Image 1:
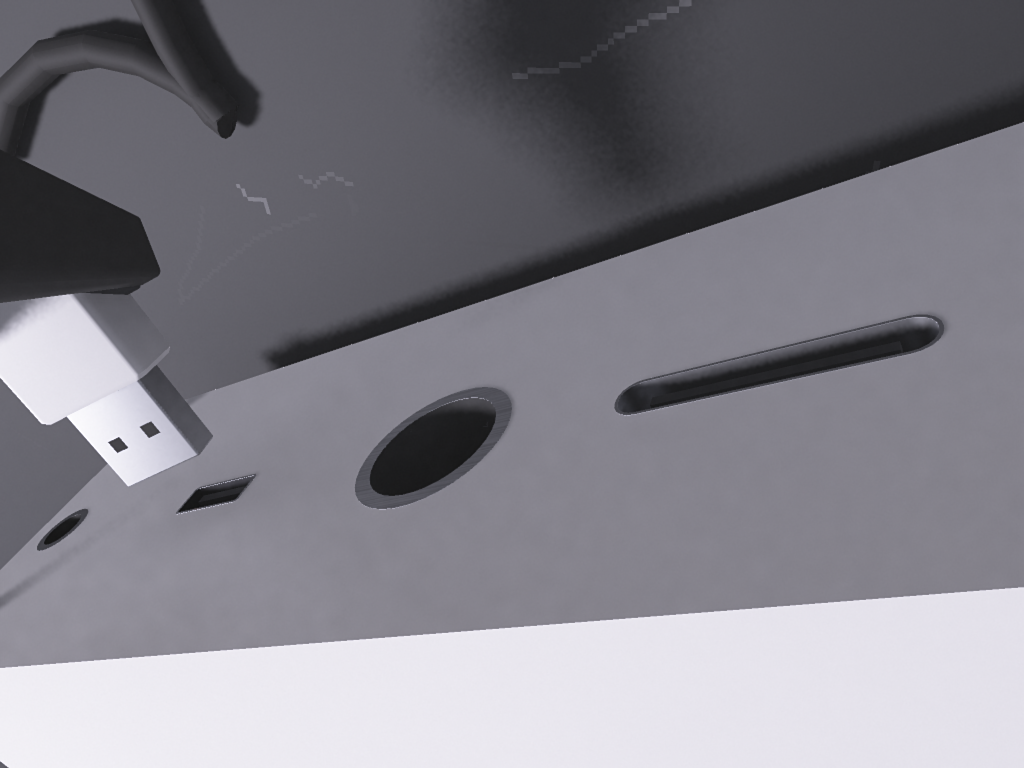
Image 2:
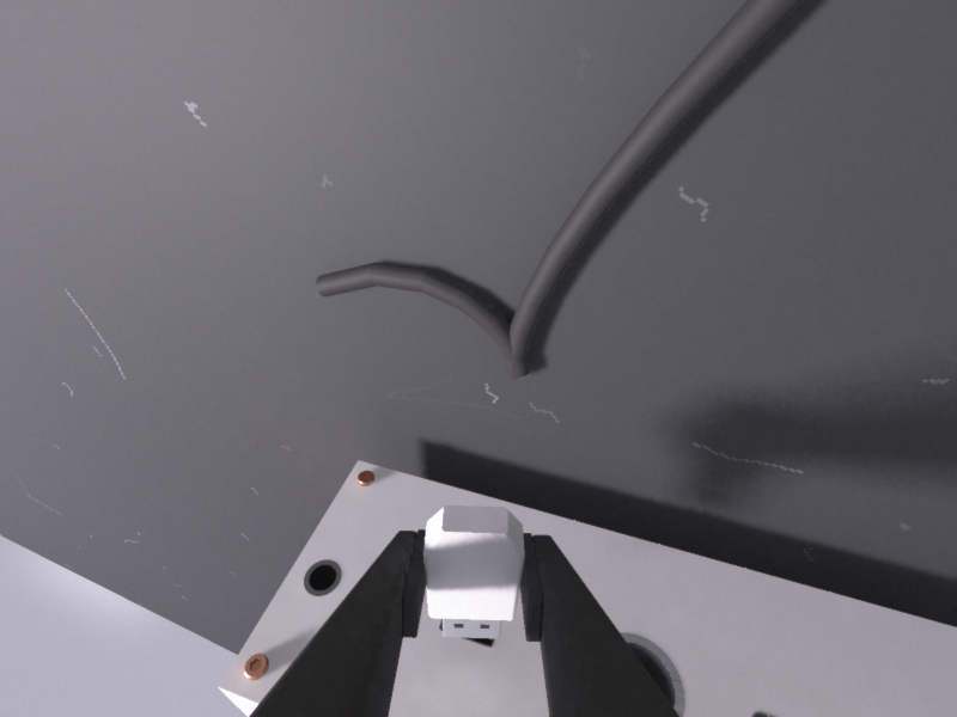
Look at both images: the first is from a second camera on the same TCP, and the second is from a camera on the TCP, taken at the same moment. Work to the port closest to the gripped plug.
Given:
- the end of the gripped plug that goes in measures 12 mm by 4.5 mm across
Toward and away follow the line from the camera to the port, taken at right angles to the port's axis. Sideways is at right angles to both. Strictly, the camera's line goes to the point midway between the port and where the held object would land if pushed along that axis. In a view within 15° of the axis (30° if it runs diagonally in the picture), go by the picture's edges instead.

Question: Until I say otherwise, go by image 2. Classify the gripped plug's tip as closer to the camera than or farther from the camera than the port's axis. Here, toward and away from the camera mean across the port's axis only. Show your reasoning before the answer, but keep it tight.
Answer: Image 2: leading end at [471, 627], port at [468, 627]
Image 1: leading end at [171, 462], port at [215, 494]
Let g be the gap along the axis, d the offset away from image 2's camera, and s the offset to the right in image 2
s ≈ 0.7 mm
In image 2 it looks 0.0 mm out along the axis: 0.35 g + 0.94 d - 0.01 s = 0.0
In image 1 it looks 6.7 mm out along the axis: 0.94 g + 0.25 d - 0.23 s = 6.7
Solving: g = 8.1 mm, d = -3.0 mm
Answer: closer
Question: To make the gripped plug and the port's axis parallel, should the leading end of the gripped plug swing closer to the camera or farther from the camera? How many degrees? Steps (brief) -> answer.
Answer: If it were straight, the gripped plug would be seen about 20° from end-on
It's seen about 23° from end-on
Its rear end leans 23 - 20 = 3° farther from the camera, so its leading end points closer to the camera
Answer: farther, 3°
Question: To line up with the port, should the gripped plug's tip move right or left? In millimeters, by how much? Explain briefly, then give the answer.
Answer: Leading end at [471, 627], port at [468, 627]
Gap along the axis ≈ 8.1 mm
Pushed straight in, it lands at [471, 641]
Its miss has a component of 3.2 px right
Scale that way ≈ 4.38 px/mm
Offset = 3.2 / 4.38 = 0.7 mm
Answer: left, 0.7 mm
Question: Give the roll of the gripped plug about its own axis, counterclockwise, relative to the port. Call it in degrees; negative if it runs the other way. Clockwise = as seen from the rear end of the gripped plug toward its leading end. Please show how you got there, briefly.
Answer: Across its leading end, its midline runs from [443, 626] to [499, 628]
Matched to the port, that would run from [445, 618] to [498, 636]
So it's rolled about 16° counterclockwise
Answer: +16
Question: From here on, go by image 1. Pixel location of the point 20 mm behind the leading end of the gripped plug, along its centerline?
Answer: [64, 334]
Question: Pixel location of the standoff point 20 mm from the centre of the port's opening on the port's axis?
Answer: [116, 379]
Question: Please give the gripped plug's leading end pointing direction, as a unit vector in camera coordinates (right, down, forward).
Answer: [0.47, 0.79, 0.39]
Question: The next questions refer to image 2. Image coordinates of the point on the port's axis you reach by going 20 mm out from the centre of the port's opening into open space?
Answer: [470, 587]
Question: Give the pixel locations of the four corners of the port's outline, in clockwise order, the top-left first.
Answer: [447, 608], [496, 625], [491, 646], [440, 628]
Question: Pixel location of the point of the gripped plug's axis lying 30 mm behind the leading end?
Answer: [474, 551]
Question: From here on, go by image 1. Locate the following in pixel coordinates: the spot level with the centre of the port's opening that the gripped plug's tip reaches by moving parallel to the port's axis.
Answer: [211, 506]
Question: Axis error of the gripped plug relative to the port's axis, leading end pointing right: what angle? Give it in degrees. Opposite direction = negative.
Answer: -1
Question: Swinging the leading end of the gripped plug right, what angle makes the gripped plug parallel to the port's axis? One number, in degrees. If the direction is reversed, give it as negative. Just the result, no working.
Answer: +1
